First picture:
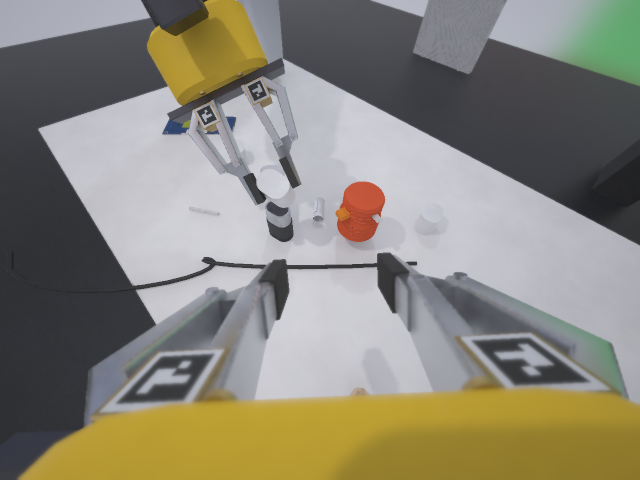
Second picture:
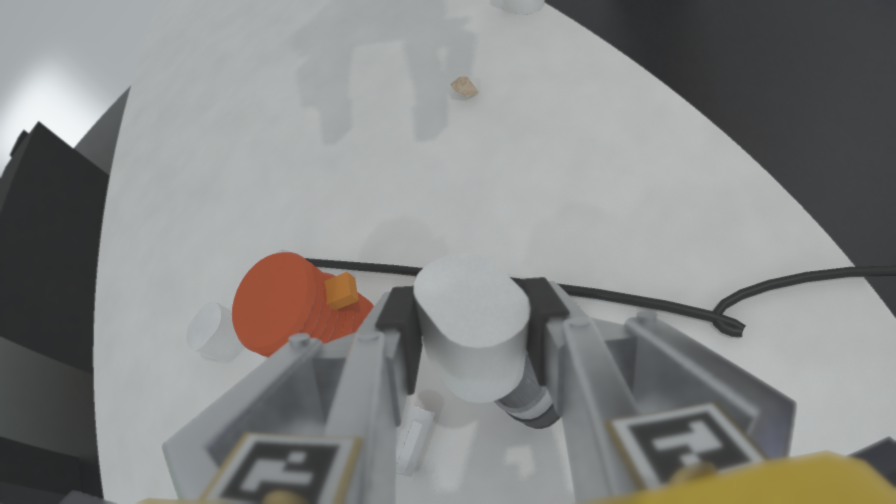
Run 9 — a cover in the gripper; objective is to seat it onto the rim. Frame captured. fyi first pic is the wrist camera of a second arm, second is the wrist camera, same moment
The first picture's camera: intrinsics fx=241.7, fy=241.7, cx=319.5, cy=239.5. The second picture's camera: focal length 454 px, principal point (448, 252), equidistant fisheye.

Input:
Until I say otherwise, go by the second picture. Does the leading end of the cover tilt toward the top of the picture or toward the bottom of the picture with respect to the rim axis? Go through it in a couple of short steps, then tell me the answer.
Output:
Leading end at (473, 356)
20 mm back along its center line: (471, 316)
If it were straight, that would be at (451, 338)
The difference has a component of 22.5 px toward the top of the picture
At about 3.44 px/mm, that's 22.5 / 3.44 = 6.5 mm
Its rear end leans asin(6.5 / 20) = 19° that way, so its leading end points toward the bottom of the picture
Final answer: Down

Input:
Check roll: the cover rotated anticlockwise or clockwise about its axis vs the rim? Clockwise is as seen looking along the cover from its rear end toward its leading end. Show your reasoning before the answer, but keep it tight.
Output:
Across its leading end, its midline runs from (439, 375) to (506, 338)
Matched to the rim, that would run from (440, 377) to (504, 336)
So it's rolled about 4° clockwise
Final answer: Clockwise

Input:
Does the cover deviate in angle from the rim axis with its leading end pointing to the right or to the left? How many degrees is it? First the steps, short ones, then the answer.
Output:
Leading end at (473, 356)
20 mm back along its center line: (471, 316)
If it were straight, that would be at (451, 338)
The difference has a component of 18.0 px to the right
At about 3.48 px/mm, that's 18.0 / 3.48 = 5.2 mm
Its rear end leans asin(5.2 / 20) = 15° that way, so its leading end points to the left
Final answer: 15° left

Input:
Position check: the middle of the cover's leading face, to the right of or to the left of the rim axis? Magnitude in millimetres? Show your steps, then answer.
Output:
Leading end at (473, 356), rim at (508, 373)
Gap along the axis ≈ 22.5 mm
Pushed straight on, it lands at (492, 371)
Its miss has a component of 16.6 px to the left
Scale that way ≈ 2.75 px/mm
Offset = 16.6 / 2.75 = 6.0 mm
Final answer: 6.0 mm left

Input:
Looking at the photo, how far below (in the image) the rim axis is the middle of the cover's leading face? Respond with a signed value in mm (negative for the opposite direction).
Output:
-1.2

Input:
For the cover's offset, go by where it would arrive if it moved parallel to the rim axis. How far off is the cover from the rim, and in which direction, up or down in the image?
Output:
1.2 mm up

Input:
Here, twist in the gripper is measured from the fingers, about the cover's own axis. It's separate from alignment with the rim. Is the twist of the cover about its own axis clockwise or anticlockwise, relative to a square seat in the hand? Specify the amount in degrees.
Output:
30° anticlockwise
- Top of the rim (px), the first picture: (277, 208)
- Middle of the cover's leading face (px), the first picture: (280, 194)
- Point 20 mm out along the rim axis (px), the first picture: (275, 196)
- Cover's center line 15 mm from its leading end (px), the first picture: (276, 188)
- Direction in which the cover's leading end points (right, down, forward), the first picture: [0.11, 0.17, 0.98]
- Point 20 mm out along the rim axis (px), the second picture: (494, 360)
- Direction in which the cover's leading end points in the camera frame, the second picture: [0.07, 0.73, 0.68]
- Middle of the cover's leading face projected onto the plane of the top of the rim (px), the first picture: (282, 207)

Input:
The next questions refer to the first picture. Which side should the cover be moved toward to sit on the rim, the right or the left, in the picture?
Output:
left
